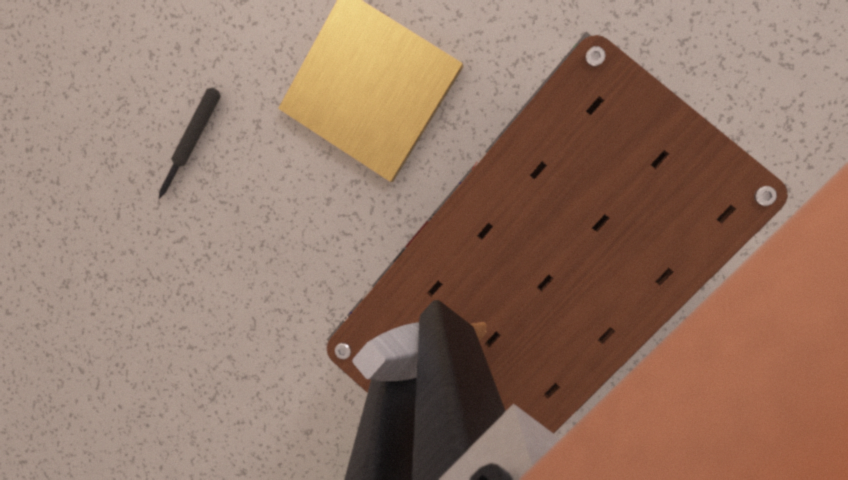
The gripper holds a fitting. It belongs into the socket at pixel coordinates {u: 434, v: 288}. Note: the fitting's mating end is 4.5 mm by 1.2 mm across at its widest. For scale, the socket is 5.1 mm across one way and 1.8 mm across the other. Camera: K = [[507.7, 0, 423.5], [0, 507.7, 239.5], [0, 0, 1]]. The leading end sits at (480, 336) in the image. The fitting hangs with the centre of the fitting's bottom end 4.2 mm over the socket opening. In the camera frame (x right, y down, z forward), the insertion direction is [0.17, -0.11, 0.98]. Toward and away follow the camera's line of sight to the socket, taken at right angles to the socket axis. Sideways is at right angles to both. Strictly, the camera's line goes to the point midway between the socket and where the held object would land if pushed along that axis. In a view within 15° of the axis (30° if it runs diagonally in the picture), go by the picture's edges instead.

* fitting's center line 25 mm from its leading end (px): (451, 342)
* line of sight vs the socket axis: 14.3°
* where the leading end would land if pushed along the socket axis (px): (481, 331)

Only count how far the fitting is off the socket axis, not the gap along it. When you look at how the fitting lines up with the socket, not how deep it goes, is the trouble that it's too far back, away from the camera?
Yes

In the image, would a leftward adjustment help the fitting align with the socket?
Yes

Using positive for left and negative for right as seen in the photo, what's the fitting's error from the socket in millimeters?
-17.2 mm

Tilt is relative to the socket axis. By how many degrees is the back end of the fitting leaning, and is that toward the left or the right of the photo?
16.5°, toward the left.

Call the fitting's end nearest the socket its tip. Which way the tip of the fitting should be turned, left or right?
It should be turned to the left.

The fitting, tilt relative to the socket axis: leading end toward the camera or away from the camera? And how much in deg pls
6.9° away

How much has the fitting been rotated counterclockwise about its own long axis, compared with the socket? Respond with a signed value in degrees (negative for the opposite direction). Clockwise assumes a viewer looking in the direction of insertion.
0.0
